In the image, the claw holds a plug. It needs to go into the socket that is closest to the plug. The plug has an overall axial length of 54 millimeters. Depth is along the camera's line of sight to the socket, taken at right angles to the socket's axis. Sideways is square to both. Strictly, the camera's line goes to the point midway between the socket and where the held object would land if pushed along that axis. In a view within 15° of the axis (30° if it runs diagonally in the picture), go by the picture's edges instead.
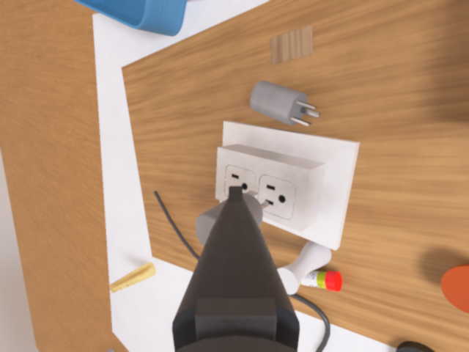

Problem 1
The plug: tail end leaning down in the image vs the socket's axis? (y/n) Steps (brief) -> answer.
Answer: Tip at [259, 201]
10 mm back along its center line: [252, 206]
If it were straight, that would be at [251, 205]
The difference has a component of 1.6 px down in the image
At about 1.42 px/mm, that's 1.6 / 1.42 = 1.1 mm
Its tail end leans asin(1.1 / 10) = 6° that way, so its tip points up in the image
So: Yes
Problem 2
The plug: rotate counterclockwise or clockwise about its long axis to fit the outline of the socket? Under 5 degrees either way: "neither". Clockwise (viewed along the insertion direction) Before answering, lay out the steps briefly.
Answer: Across its tip, its midline runs from [259, 210] to [260, 192]
Matched to the socket, that would run from [259, 210] to [260, 192]
So it's rolled about 0°
So: neither
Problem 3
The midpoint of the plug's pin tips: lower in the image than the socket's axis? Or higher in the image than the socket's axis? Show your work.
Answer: Tip at [259, 201], socket at [275, 196]
Gap along the axis ≈ 19.9 mm
Pushed straight in, it lands at [274, 195]
Its miss has a component of 2.0 px up in the image
Scale that way ≈ 1.28 px/mm
Offset = 2.0 / 1.28 = 1.6 mm
So: Higher
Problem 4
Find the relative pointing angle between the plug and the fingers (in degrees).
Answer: 37
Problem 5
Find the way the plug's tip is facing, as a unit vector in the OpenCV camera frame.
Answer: [0.61, -0.30, 0.74]
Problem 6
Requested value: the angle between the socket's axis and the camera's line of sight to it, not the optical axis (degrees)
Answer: 36
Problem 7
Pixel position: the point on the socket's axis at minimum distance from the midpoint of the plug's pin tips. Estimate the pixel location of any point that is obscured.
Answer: [260, 203]
